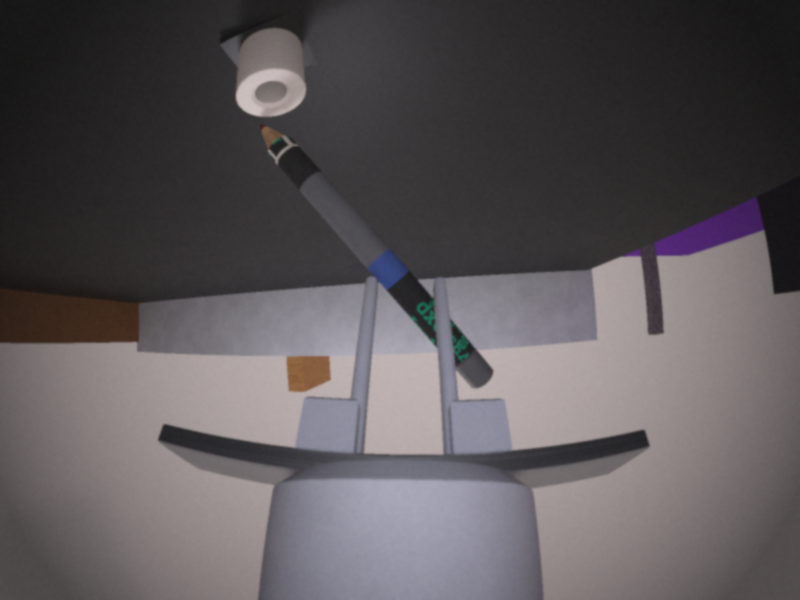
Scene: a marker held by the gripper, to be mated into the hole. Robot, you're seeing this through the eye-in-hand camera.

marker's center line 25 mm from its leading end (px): (292, 160)
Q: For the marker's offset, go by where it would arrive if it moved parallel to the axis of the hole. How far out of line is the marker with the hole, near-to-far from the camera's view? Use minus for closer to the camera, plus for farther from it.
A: +16.8 mm
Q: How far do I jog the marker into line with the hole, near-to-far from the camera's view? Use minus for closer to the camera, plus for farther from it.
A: -16.8 mm
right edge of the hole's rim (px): (287, 93)
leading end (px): (260, 124)
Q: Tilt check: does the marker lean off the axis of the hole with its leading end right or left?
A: left
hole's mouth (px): (271, 94)
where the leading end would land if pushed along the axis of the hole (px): (260, 121)
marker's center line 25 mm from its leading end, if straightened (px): (262, 170)
